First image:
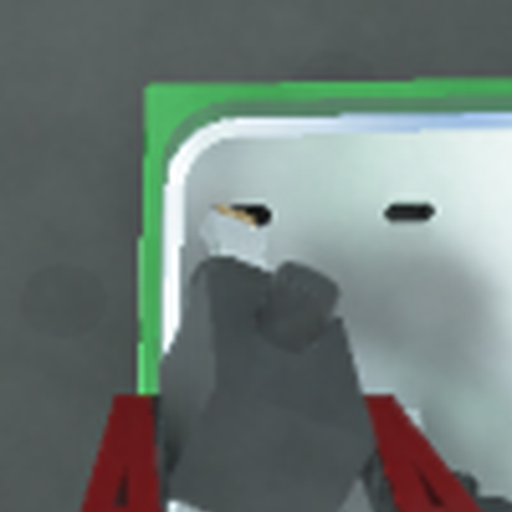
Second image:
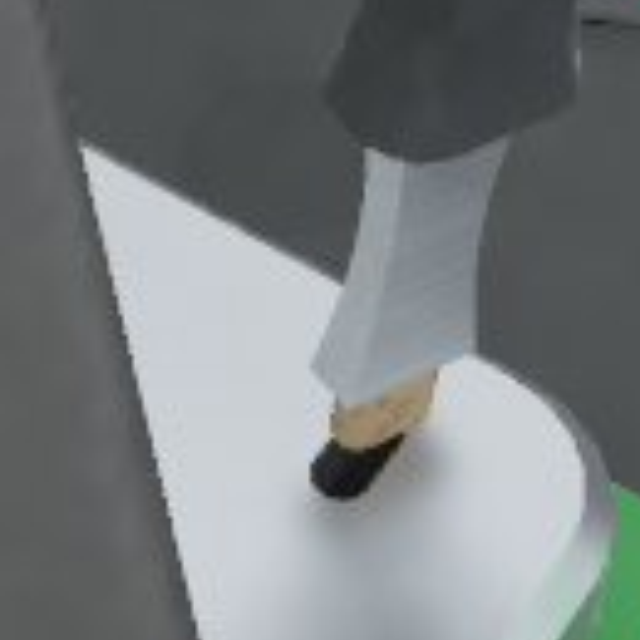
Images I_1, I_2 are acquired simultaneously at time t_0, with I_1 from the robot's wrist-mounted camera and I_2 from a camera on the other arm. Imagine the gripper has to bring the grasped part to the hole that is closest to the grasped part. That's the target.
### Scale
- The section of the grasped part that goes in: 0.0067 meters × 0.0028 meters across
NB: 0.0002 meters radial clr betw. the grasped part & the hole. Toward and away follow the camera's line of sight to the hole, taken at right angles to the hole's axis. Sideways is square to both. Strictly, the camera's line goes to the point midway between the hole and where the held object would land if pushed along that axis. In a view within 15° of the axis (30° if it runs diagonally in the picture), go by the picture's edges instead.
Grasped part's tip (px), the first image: (232, 218)
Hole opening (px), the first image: (247, 216)
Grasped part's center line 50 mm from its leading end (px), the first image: (255, 383)
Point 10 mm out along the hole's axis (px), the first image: (259, 244)
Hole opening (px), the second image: (357, 451)
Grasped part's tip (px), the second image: (378, 420)
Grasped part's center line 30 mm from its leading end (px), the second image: (462, 38)
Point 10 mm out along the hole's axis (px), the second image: (371, 341)
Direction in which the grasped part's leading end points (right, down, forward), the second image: [-0.06, 0.82, 0.56]
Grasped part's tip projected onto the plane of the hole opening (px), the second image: (378, 425)
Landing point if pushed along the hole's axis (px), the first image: (231, 216)
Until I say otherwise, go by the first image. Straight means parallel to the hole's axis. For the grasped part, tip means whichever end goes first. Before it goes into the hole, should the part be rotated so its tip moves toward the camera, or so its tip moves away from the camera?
It should be rotated so its tip moves toward the camera.
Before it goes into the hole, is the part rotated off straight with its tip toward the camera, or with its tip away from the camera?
It's rotated with its tip away from the camera.
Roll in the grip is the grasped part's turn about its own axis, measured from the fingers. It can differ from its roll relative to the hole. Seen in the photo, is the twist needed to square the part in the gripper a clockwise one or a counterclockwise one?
It's a counterclockwise twist.
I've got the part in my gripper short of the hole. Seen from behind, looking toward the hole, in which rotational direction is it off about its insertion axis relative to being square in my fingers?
Clockwise
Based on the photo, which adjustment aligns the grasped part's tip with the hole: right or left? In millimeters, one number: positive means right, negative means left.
+2.1
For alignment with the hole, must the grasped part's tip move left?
No
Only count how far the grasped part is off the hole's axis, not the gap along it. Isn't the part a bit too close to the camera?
Yes
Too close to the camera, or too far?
Too close.
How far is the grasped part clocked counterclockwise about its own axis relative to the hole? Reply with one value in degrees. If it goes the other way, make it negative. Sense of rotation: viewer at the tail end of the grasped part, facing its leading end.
-22
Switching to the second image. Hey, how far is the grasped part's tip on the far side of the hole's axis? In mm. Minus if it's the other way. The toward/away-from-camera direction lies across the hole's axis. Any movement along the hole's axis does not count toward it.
+2.1
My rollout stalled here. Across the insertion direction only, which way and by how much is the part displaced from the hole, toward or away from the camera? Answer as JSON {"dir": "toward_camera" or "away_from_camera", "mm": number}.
{"dir": "away_from_camera", "mm": 2.1}
